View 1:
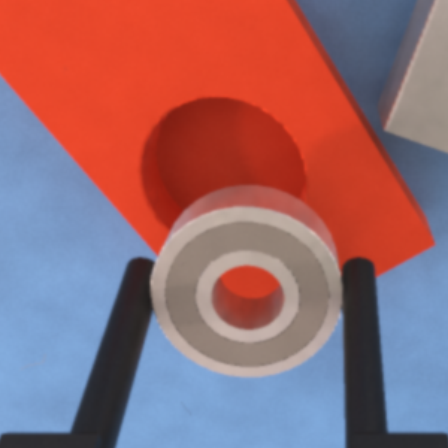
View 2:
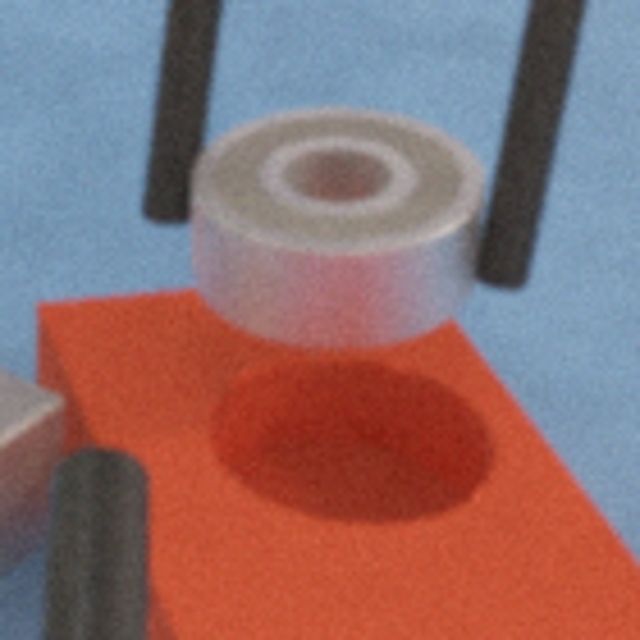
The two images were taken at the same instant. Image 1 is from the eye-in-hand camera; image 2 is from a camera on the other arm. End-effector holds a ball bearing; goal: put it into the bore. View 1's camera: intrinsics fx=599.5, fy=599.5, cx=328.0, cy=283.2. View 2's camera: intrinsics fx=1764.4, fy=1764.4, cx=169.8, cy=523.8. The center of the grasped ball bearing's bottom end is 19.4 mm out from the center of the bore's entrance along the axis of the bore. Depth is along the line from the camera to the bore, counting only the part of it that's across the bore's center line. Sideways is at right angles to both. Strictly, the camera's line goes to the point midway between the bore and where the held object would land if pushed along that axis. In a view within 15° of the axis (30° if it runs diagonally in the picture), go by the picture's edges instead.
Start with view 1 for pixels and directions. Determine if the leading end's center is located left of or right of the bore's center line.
right
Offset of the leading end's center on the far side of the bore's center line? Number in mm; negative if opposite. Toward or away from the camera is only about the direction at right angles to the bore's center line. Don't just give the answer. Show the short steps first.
View 1: leading end at [251, 269], bore at [223, 181]
View 2: leading end at [333, 268], bore at [351, 434]
Let g be the gap along the axis, d the offset away from view 1's camera, and s the offset to the right in view 1
s ≈ 14.8 mm
In view 1 it looks 17.6 mm out along the axis: 0.37 g + 0.92 d - 0.11 s = 17.6
In view 2 it looks 26.4 mm out along the axis: 0.83 g + 0.49 d + 0.27 s = 26.4
Solving: g = 19.2 mm, d = 13.2 mm
So: 13.2
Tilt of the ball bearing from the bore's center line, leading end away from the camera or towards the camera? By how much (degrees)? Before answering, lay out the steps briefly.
If it were straight, the ball bearing would be seen about 29° from end-on
It's seen about 25° from end-on
Its tail end leans 29 - 25 = 4° towards the camera, so its leading end points away from the camera
So: away, 4°
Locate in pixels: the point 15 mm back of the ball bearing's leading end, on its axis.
[248, 294]
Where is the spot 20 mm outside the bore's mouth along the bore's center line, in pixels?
[211, 208]
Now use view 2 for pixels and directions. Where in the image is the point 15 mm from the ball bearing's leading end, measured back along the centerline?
[337, 187]
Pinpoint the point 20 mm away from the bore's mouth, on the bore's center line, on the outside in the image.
[366, 328]
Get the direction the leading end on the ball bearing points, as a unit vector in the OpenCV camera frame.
[0.03, 0.77, 0.64]
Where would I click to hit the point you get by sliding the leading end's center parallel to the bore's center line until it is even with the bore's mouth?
[320, 368]
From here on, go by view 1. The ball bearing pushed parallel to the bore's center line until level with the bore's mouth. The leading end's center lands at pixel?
[259, 238]
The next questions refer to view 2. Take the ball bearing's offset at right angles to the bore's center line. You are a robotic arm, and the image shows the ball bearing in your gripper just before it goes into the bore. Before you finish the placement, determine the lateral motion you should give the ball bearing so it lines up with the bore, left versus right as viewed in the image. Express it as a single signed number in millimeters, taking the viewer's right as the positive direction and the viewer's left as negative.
+6.5 mm
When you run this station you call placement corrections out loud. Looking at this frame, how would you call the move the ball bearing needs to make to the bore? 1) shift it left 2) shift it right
2
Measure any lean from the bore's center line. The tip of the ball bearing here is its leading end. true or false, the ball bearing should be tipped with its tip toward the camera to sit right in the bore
true
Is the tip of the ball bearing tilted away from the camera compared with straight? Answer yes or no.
yes
